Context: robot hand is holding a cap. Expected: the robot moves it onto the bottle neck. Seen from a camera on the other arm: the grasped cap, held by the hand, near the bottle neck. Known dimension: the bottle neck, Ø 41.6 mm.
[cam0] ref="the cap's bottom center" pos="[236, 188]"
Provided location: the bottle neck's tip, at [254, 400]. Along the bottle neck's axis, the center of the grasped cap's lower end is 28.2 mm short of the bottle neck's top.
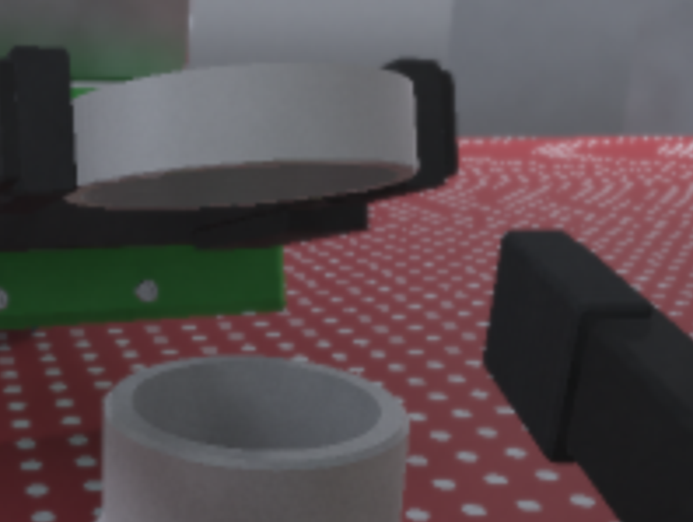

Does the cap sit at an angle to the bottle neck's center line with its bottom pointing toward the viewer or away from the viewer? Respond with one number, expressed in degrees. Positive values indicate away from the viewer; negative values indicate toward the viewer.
-15
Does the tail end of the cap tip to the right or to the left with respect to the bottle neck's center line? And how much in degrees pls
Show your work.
Bottom at [236, 188]
10 mm back along its center line: [232, 115]
If it were straight, that would be at [239, 114]
The difference has a component of 7.4 px to the left
At about 7.42 px/mm, that's 7.4 / 7.42 = 1.0 mm
Its tail end leans asin(1.0 / 10) = 6° that way, so its bottom points to the right
Final answer: 6° left
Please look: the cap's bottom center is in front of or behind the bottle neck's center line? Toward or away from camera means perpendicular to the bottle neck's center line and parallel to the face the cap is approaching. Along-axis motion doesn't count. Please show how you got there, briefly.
Bottom at [236, 188], bottle neck at [254, 400]
Gap along the axis ≈ 28.2 mm
Pushed straight on, it lands at [229, 383]
Its miss has a component of 15.9 px away from the viewer
Scale that way ≈ 2.45 px/mm
Offset = 15.9 / 2.45 = 6.5 mm
Final answer: Behind
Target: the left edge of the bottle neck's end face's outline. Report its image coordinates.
[111, 393]
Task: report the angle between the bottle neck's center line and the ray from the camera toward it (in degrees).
69
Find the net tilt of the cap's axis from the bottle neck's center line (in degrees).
16
